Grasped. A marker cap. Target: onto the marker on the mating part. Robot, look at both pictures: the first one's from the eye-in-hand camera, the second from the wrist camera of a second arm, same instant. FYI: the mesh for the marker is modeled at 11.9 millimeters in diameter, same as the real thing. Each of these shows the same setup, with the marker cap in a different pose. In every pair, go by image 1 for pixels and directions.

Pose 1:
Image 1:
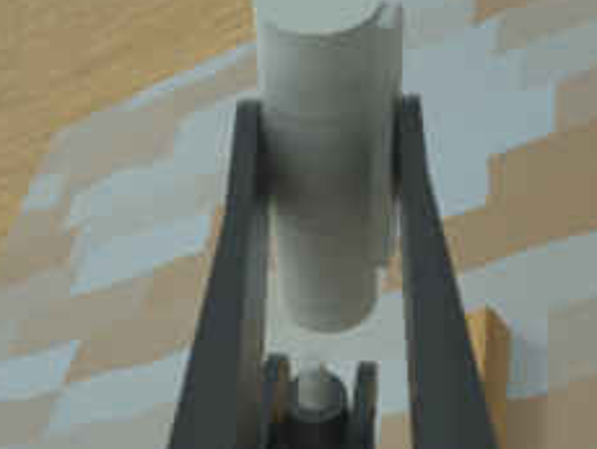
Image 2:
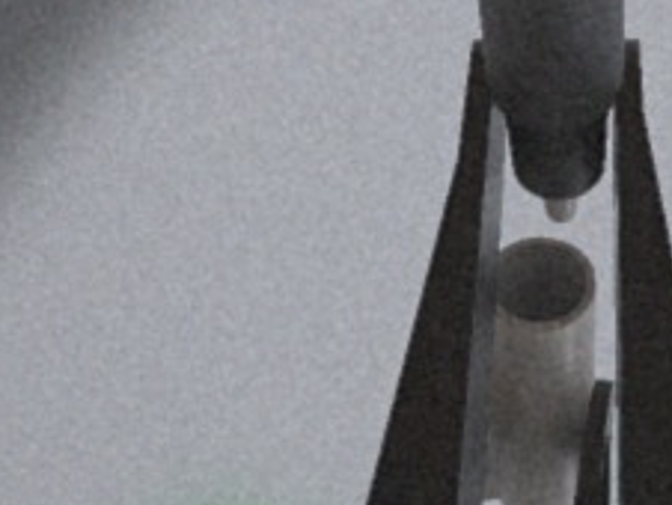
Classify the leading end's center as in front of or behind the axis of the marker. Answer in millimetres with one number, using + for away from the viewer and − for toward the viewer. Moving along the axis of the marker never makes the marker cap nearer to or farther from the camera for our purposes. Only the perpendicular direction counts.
-0.3
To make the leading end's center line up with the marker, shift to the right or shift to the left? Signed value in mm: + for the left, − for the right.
3.2
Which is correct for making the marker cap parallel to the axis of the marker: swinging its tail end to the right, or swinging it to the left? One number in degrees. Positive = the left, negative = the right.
1
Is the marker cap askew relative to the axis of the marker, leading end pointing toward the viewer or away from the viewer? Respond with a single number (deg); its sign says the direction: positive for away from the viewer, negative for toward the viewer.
3
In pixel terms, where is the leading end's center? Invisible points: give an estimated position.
x=328, y=294

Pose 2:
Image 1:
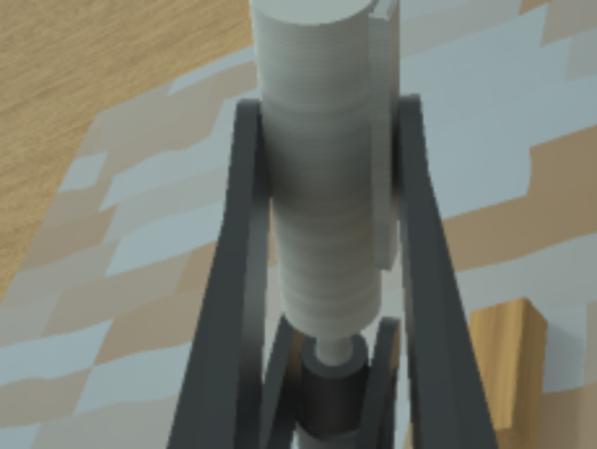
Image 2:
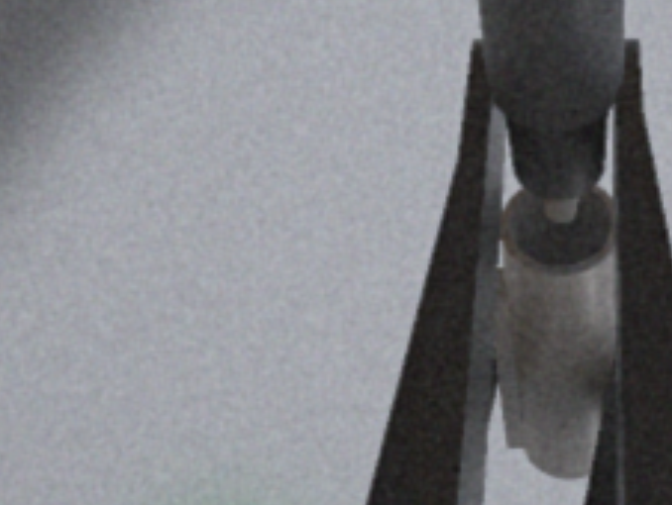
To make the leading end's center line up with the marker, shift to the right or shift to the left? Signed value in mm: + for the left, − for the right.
0.1
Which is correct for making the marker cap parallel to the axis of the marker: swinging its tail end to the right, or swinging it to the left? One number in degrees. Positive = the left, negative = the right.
0
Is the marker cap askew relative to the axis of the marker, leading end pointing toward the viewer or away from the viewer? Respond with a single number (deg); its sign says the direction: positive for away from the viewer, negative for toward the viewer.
0
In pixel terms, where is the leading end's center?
x=331, y=300

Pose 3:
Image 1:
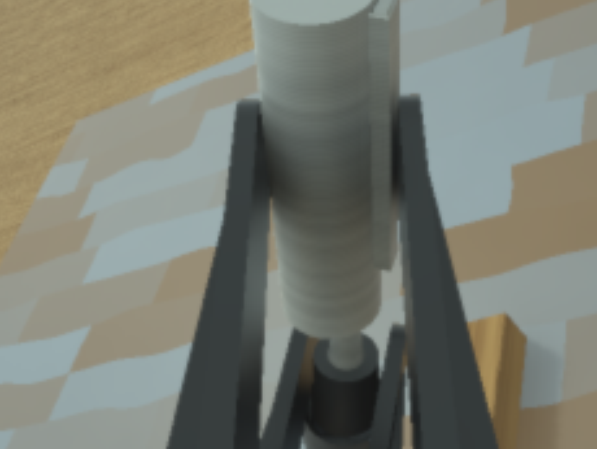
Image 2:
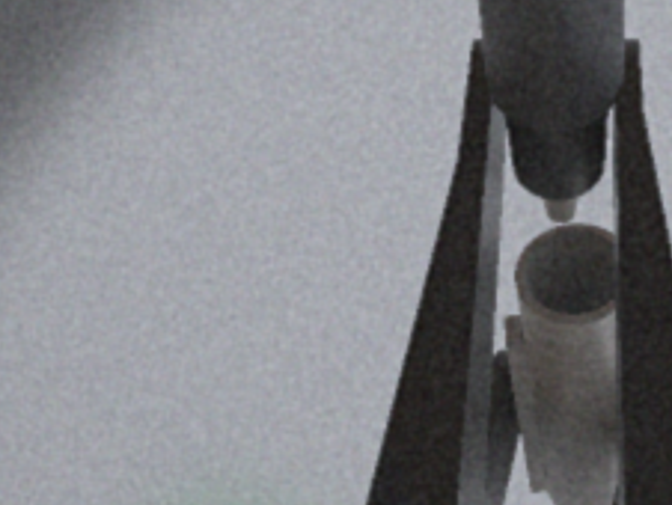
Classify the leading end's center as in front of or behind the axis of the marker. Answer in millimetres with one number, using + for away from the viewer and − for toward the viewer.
-3.3
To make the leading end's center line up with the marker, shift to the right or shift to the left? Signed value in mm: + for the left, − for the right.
-2.2
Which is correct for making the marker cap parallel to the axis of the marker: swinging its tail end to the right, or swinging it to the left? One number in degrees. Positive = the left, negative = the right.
-2
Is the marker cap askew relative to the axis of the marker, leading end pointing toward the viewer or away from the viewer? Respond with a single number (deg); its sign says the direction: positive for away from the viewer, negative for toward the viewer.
1
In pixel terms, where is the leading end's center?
x=331, y=300

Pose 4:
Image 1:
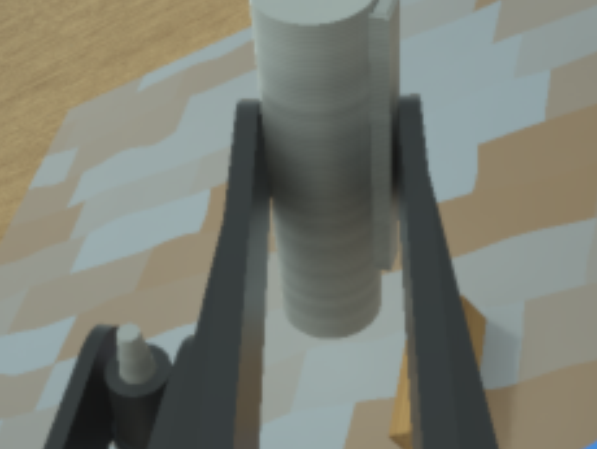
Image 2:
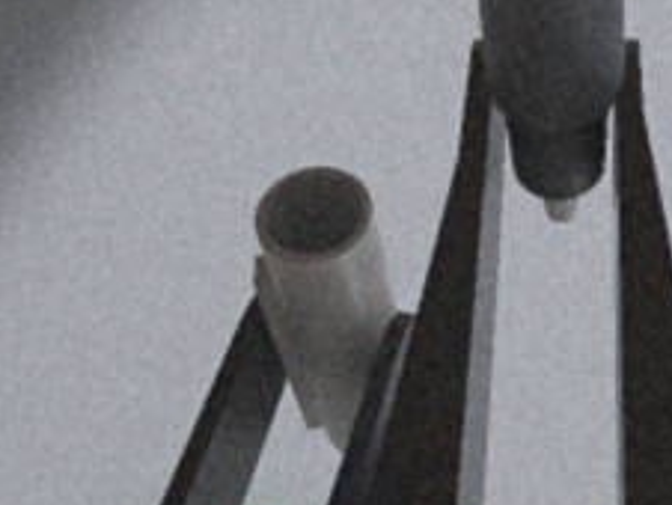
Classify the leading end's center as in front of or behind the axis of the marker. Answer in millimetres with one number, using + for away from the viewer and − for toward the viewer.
-7.0
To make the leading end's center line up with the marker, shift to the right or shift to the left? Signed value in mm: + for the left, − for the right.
31.2
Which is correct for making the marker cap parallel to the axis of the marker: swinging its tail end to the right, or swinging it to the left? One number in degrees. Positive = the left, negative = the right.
1
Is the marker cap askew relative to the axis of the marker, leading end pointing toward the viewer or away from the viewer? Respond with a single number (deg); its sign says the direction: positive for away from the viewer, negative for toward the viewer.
0
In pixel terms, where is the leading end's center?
x=331, y=300
